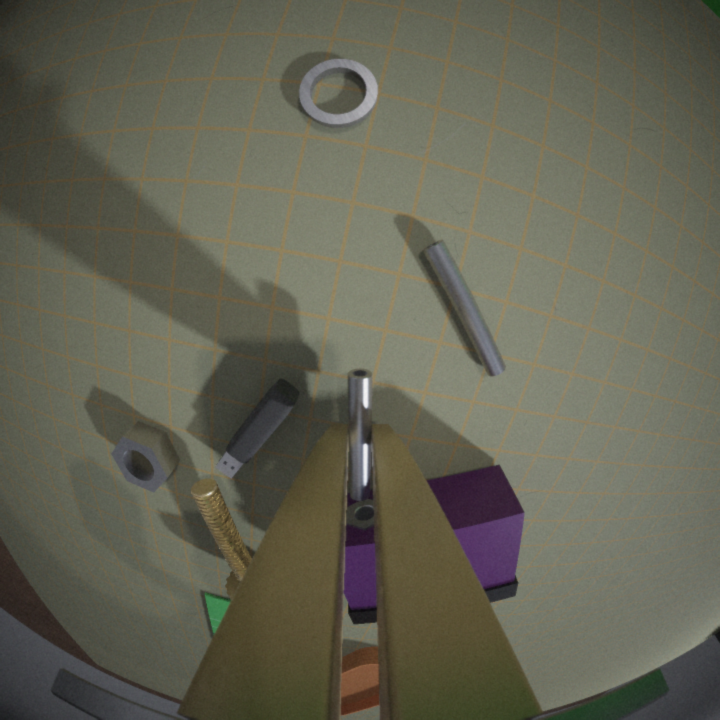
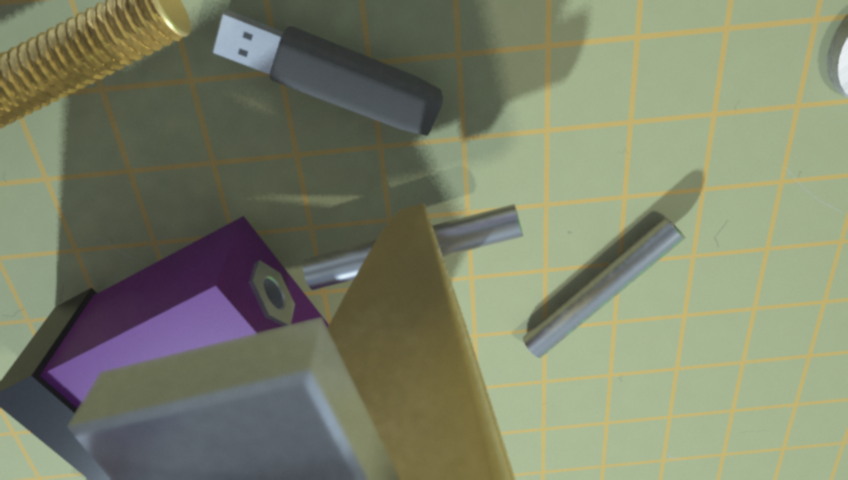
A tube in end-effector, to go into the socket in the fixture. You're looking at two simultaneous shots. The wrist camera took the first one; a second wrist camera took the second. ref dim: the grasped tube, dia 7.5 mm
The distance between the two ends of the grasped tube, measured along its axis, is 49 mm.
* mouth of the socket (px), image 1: (364, 512)
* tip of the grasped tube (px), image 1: (360, 493)
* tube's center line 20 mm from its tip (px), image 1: (360, 452)
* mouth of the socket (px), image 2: (274, 292)
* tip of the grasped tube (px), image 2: (309, 274)
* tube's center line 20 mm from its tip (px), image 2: (391, 253)
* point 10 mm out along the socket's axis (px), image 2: (311, 274)
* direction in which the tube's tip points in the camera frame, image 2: [-0.96, 0.25, 0.15]
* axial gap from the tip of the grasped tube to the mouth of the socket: 9.5 mm
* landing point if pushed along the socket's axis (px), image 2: (275, 291)
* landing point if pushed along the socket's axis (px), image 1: (364, 511)
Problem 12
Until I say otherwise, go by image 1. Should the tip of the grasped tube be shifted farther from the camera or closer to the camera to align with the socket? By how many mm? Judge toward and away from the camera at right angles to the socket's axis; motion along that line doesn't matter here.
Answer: 0.6 mm closer
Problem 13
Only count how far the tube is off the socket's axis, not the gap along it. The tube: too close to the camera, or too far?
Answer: Too far
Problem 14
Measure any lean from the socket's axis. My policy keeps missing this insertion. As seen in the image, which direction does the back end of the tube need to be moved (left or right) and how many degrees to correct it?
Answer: Left, 11 degrees
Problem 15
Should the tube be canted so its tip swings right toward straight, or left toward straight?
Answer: Right
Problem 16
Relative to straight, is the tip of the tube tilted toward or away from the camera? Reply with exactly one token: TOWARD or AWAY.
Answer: AWAY
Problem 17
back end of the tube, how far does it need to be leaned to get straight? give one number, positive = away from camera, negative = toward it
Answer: +5°
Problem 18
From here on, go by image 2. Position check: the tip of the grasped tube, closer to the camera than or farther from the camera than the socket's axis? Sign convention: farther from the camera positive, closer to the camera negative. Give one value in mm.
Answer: +0.6
